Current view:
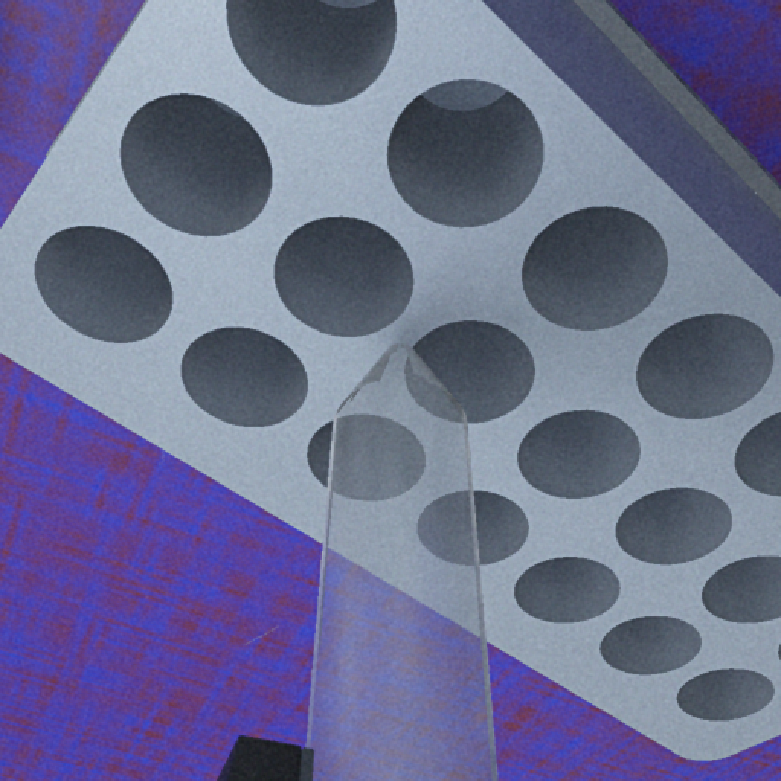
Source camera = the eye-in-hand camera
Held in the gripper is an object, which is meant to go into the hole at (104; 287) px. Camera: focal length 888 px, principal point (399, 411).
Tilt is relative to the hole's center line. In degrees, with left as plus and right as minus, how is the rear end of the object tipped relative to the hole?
-3°
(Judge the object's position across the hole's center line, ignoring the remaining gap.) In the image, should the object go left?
Yes
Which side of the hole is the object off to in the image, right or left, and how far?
Right, 51 mm
